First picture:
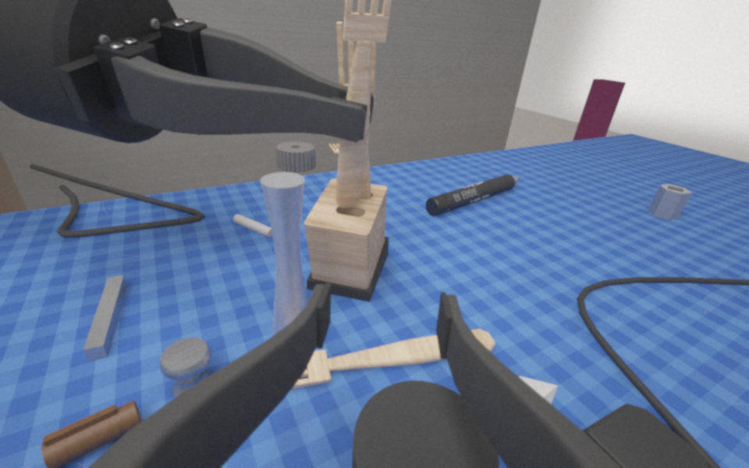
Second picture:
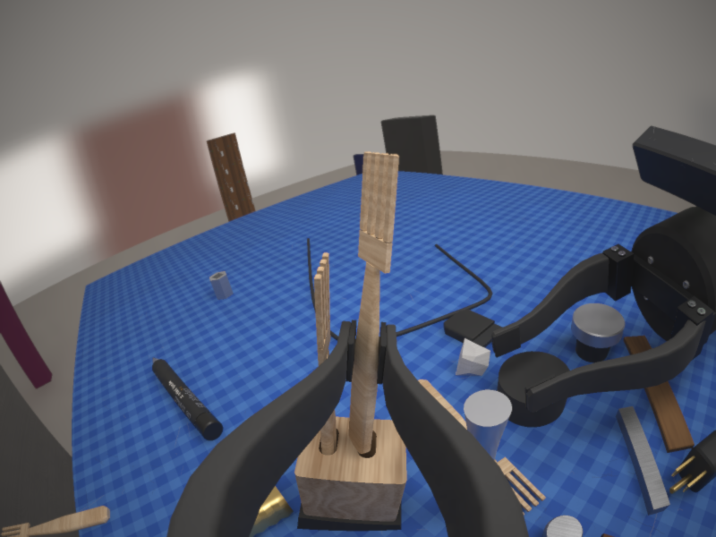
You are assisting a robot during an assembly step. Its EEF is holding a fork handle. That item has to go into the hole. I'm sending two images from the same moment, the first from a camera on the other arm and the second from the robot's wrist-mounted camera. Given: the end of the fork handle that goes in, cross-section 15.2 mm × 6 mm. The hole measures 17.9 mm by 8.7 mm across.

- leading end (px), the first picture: (347, 205)
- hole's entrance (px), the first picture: (350, 211)
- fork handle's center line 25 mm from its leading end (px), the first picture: (351, 170)
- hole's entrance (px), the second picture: (367, 443)
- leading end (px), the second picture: (358, 447)
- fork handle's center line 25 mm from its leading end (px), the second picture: (362, 409)
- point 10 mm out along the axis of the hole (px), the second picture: (368, 431)
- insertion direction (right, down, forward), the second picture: [-0.02, 0.89, 0.45]
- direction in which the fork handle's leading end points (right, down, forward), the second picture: [-0.05, 0.94, 0.34]
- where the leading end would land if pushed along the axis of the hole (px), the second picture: (358, 447)
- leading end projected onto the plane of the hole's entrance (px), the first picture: (347, 206)

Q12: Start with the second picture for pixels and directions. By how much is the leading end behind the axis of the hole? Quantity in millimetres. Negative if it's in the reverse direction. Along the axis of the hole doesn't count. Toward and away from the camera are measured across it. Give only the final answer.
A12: -3.0

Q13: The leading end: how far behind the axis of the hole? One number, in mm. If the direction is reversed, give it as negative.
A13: -3.0

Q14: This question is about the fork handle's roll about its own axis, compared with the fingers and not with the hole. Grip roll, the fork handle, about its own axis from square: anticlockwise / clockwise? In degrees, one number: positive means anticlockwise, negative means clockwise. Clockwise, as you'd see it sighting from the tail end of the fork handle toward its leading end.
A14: 32

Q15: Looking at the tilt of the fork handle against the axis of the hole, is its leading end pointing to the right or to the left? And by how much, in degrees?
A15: left, 1°

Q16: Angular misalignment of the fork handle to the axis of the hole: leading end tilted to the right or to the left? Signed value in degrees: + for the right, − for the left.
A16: -1

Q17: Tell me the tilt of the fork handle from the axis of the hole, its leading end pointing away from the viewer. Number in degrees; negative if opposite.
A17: -7

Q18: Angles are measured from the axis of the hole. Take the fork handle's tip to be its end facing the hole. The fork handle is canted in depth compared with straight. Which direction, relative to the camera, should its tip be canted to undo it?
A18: Away from the camera

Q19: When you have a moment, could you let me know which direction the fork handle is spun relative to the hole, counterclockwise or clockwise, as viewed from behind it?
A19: Counterclockwise

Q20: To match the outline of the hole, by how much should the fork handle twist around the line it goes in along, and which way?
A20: Clockwise, 32°.

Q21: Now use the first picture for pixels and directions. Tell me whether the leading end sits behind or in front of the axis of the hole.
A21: behind

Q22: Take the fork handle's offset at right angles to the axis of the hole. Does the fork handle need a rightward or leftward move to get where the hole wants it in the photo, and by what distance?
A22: Rightward, 1.7 mm

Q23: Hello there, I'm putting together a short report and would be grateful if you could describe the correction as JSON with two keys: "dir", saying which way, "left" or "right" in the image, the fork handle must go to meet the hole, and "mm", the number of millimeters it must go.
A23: {"dir": "right", "mm": 1.7}
